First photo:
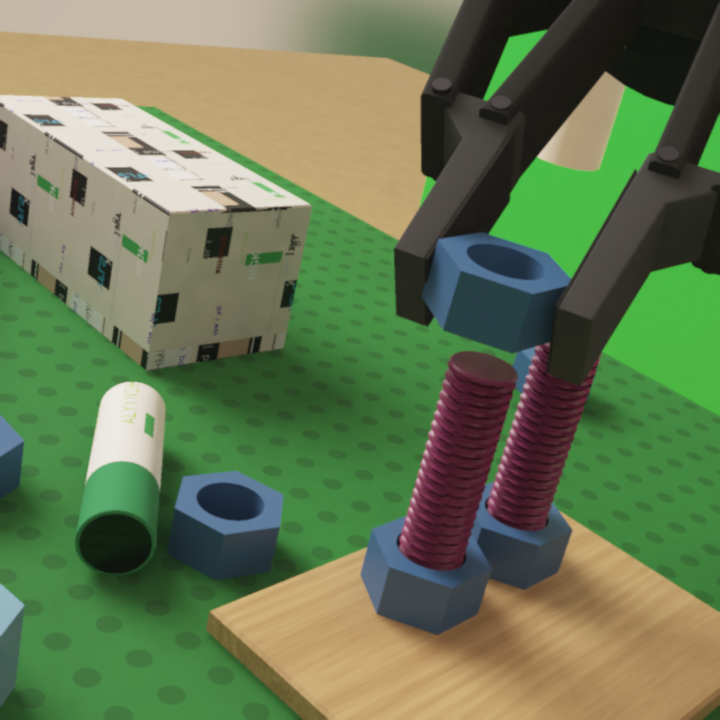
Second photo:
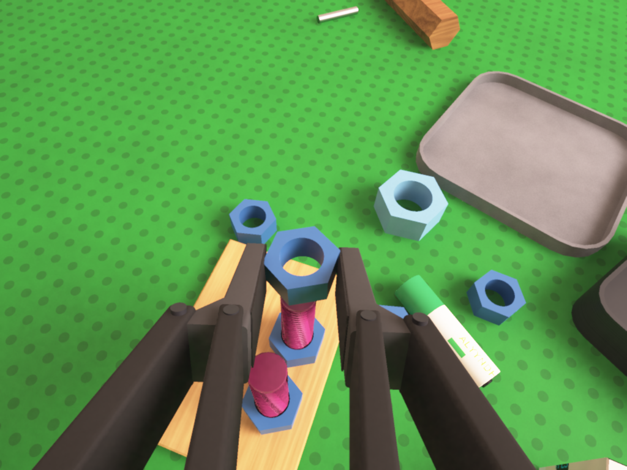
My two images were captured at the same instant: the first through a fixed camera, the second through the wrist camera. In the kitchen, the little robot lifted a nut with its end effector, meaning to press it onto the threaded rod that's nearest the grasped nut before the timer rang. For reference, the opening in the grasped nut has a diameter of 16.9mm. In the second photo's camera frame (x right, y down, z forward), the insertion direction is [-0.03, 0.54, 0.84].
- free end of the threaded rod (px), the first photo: (484, 365)
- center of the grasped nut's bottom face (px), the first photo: (487, 319)
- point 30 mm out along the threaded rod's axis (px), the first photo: (521, 236)
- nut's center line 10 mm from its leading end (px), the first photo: (501, 277)
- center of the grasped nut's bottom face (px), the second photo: (302, 274)
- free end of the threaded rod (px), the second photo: (298, 294)
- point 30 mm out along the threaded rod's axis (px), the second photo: (299, 259)
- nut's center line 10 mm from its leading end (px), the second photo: (301, 261)
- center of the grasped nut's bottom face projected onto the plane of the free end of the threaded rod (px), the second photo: (301, 286)
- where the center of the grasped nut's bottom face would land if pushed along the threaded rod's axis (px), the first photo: (473, 368)
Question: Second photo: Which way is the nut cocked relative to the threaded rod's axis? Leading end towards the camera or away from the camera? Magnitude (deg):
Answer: 2° towards
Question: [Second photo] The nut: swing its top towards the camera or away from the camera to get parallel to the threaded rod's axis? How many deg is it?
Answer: 2° towards
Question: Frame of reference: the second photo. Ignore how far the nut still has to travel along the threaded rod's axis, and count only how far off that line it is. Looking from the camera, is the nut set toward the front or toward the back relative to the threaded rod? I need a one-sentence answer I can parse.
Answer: It is set toward the back.
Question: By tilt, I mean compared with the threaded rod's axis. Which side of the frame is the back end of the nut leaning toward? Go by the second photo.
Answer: Left
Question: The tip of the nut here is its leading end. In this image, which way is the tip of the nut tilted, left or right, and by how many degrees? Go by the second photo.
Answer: Right, 2 degrees
